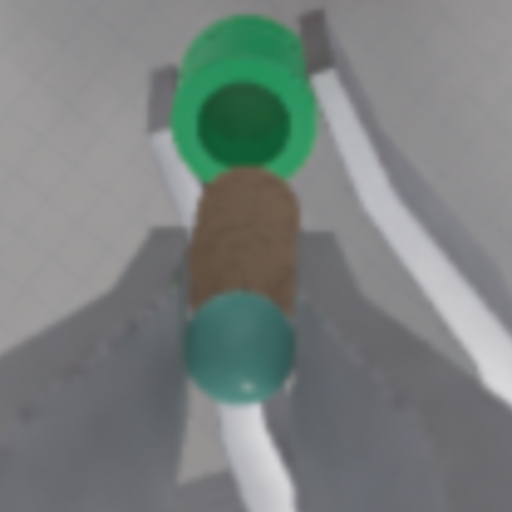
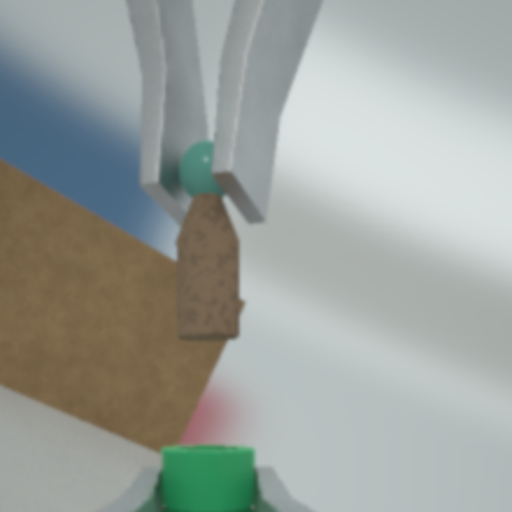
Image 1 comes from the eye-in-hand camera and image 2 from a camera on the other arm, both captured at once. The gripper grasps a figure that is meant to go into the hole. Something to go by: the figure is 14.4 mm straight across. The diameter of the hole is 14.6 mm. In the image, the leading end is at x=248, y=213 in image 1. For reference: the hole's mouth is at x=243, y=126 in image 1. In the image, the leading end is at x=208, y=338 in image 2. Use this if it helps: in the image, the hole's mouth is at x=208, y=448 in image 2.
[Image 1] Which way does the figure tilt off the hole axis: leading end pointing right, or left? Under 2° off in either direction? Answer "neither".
neither
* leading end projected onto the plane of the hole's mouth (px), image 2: x=208, y=449
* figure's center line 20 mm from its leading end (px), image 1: x=244, y=279
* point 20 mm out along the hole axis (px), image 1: x=239, y=176
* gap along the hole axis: 26 mm
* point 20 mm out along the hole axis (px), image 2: x=208, y=364
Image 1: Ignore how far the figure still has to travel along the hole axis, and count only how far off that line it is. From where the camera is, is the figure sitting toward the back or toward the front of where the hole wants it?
back
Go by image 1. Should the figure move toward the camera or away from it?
toward
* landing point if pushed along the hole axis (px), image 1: x=252, y=145
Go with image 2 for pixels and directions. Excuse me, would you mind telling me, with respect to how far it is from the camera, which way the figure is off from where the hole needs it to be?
Too near the camera
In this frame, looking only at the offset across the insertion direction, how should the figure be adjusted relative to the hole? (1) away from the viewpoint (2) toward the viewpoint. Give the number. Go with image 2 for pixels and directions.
1
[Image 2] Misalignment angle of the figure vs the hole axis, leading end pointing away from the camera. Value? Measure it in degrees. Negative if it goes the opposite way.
0
